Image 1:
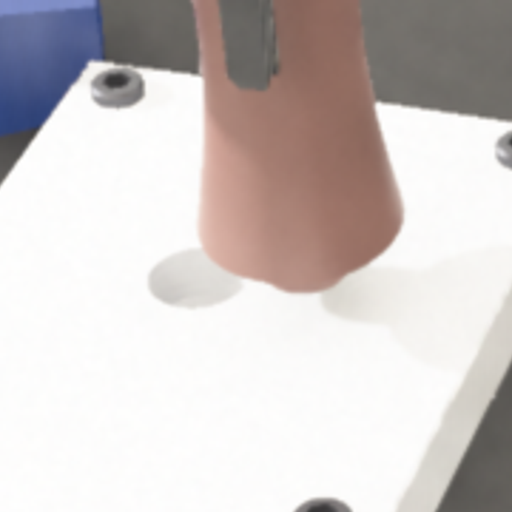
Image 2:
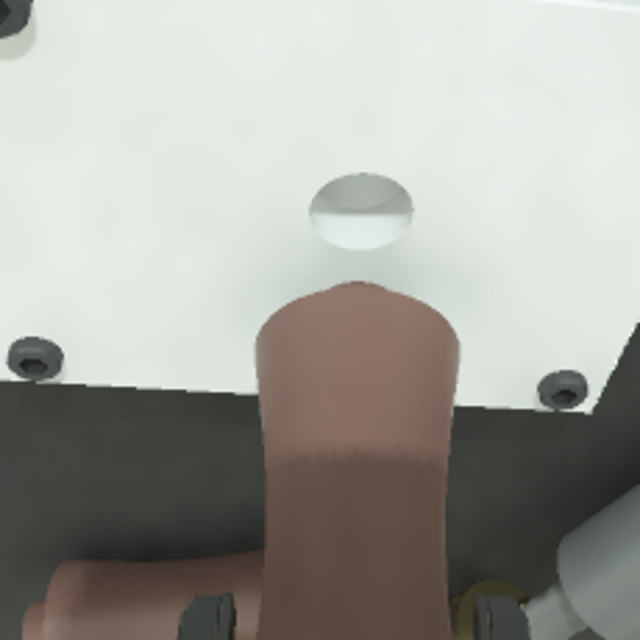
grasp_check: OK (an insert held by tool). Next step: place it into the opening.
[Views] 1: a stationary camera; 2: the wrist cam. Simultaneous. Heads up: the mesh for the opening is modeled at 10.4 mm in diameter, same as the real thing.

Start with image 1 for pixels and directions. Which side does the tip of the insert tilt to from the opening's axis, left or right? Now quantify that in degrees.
right, 1°

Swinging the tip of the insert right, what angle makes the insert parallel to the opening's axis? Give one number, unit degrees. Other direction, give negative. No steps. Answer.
-1

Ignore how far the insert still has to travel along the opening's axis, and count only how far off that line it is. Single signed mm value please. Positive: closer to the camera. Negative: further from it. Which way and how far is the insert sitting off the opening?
3.6

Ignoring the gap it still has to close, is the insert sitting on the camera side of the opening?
Yes

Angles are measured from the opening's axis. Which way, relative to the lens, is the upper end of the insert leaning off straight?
Toward the lens

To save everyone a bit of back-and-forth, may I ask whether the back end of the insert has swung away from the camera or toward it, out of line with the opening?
Toward

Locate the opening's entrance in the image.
(197, 277)

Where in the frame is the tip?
(306, 265)

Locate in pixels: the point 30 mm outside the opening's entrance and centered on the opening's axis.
(169, 30)

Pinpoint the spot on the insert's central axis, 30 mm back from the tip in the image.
(279, 23)

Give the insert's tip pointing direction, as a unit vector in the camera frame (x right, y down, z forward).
[0.01, 0.79, 0.61]

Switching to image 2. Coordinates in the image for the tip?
(358, 310)

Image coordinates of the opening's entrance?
(361, 212)

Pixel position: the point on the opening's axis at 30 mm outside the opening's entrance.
(377, 474)

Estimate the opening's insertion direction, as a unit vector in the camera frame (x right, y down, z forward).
[-0.05, -0.72, 0.69]

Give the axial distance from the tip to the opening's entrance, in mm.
2.8 mm

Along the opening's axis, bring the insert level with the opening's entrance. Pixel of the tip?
(357, 290)

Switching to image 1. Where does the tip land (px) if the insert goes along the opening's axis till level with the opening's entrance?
(308, 287)

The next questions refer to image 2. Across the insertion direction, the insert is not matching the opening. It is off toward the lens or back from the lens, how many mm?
Back from the lens, 11.4 mm.

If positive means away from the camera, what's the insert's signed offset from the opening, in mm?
+11.4 mm
